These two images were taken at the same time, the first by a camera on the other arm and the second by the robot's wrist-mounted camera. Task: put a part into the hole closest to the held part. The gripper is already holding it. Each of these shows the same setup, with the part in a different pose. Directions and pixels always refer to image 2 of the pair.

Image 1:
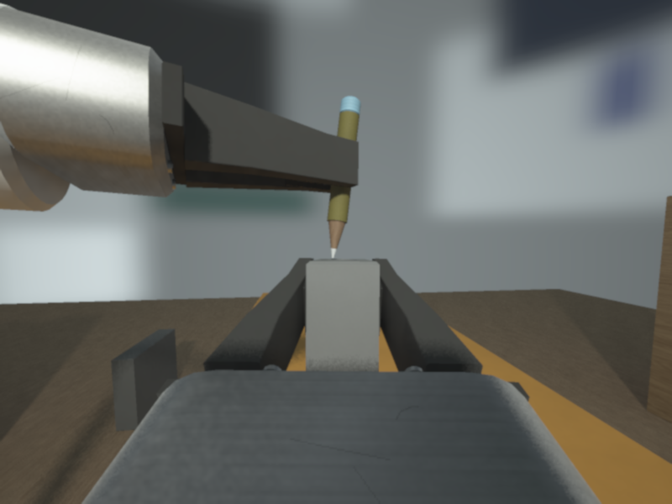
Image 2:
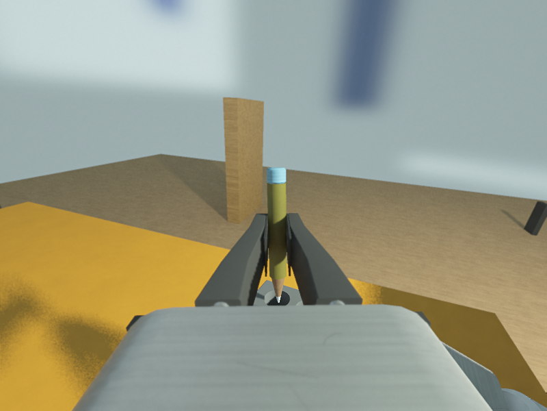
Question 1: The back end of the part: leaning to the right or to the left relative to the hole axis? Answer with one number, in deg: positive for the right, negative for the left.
-0.4

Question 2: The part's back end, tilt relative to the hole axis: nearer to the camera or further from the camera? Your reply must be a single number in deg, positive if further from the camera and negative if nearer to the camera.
7.1

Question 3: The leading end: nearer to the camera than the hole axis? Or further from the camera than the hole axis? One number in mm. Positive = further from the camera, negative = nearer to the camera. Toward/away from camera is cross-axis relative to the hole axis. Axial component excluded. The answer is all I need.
-5

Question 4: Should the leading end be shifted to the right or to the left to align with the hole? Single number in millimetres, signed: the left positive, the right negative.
1

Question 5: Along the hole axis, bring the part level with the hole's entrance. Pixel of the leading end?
[278, 303]

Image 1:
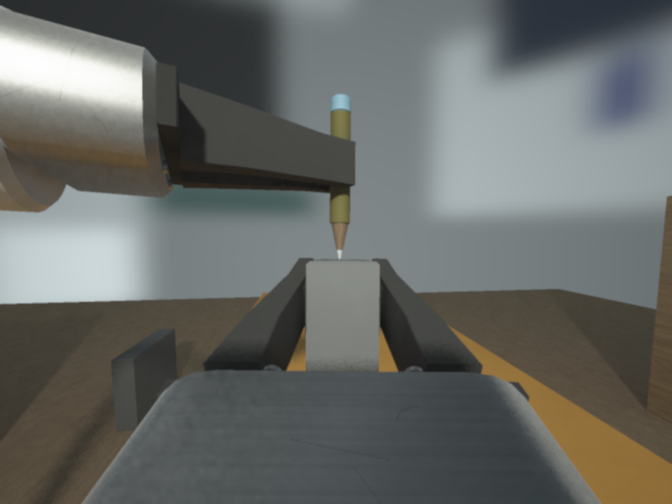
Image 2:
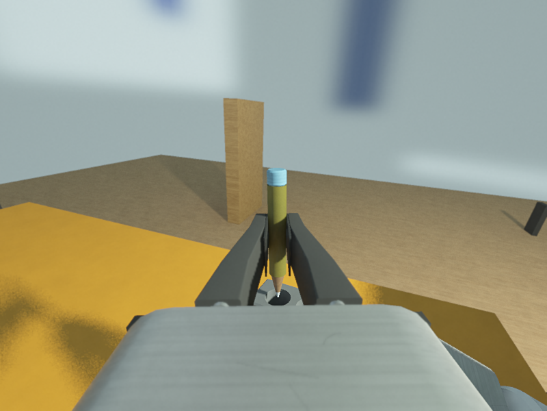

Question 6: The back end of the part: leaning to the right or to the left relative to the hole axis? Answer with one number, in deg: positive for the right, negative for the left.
0.0

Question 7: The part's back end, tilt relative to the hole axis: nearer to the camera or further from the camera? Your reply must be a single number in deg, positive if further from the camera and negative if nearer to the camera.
0.0

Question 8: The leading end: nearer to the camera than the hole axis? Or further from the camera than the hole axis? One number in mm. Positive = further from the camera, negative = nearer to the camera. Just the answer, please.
0

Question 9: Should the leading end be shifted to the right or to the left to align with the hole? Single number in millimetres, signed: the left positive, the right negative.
0

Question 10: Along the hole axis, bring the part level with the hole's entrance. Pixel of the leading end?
[277, 297]
